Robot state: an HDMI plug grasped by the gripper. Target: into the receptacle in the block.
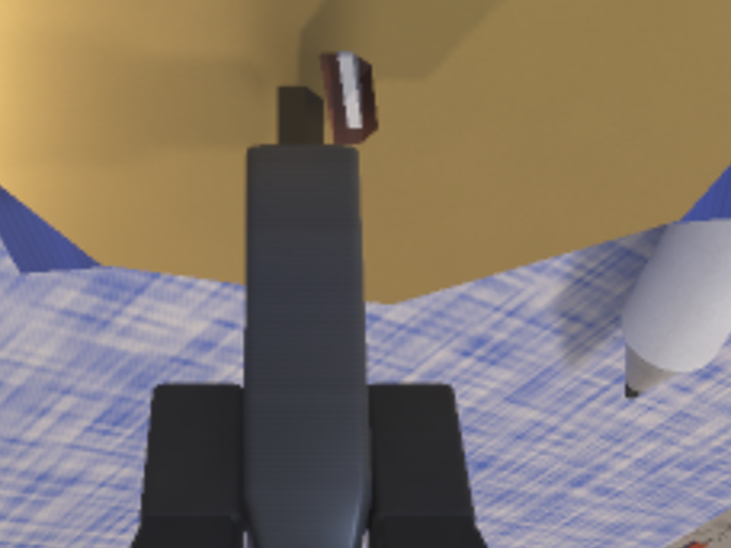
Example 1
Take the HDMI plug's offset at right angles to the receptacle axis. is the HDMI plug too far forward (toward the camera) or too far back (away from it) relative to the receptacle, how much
too far back, 0.8 mm
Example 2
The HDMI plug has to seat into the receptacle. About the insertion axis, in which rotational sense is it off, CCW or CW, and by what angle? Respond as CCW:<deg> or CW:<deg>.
CW:8
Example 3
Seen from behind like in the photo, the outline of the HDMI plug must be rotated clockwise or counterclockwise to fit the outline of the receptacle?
counterclockwise
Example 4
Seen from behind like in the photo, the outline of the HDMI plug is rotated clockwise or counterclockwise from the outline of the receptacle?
clockwise
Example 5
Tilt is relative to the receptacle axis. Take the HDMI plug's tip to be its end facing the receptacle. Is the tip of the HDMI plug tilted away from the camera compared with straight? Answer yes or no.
no
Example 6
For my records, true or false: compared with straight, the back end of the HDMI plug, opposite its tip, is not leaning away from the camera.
False
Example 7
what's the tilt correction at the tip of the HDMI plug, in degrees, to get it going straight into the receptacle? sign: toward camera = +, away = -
-2°
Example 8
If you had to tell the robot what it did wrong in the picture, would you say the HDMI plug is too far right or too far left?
I'd say it's too far left.
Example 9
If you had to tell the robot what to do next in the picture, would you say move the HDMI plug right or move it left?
I'd say move it right.
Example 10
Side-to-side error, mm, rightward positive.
-5.3 mm
